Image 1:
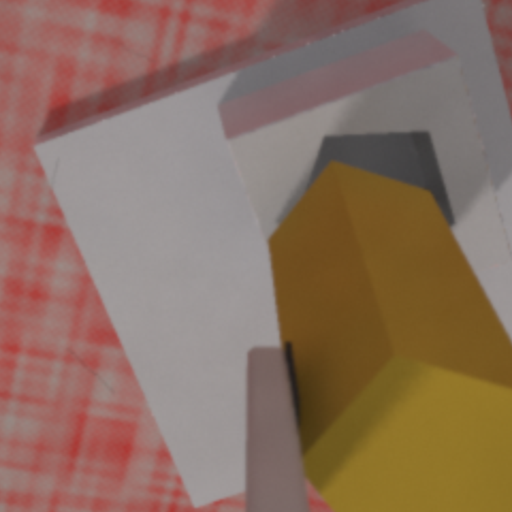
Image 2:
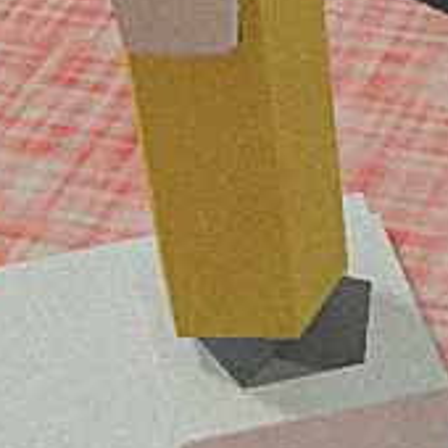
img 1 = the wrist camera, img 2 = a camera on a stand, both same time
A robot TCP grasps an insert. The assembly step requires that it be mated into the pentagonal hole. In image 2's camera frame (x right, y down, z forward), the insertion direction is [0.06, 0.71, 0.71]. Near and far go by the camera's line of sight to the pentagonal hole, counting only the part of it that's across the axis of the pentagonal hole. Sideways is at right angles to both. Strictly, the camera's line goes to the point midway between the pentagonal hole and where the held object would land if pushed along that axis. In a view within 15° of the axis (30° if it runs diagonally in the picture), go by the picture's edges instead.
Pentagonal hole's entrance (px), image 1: (374, 202)
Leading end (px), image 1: (355, 239)
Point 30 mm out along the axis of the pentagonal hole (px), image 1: (407, 256)
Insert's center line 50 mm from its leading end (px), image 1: (391, 354)
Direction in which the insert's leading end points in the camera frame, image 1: [0.00, -0.40, 0.92]
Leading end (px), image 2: (249, 285)
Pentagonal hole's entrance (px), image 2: (285, 321)
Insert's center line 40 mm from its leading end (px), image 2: (223, 95)
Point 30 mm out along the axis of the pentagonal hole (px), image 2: (269, 189)
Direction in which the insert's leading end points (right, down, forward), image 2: [0.08, 0.75, 0.66]
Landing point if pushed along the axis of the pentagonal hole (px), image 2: (252, 303)
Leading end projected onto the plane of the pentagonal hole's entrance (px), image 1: (351, 232)
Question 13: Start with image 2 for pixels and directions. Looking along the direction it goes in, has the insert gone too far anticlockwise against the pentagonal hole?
No
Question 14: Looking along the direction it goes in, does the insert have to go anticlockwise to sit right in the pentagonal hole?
Yes
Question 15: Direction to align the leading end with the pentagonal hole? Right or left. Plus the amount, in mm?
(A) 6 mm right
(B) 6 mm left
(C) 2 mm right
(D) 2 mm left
A
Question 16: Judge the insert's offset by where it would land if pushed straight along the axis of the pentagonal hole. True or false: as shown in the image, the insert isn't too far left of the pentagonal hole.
False
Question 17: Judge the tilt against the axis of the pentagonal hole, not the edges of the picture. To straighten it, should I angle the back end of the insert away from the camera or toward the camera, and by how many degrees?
Toward the camera, 4 degrees
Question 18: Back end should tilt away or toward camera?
toward
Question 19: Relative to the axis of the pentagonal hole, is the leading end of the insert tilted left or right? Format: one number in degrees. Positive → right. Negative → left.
0
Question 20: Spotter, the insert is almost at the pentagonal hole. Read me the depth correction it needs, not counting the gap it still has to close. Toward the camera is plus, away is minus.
+6 mm
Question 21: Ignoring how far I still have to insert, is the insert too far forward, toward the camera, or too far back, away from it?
It's too far back.
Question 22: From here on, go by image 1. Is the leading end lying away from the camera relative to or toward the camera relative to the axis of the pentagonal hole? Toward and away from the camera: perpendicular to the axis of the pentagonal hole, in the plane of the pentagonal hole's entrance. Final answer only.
Away
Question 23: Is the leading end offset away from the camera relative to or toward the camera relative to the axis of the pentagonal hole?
Away
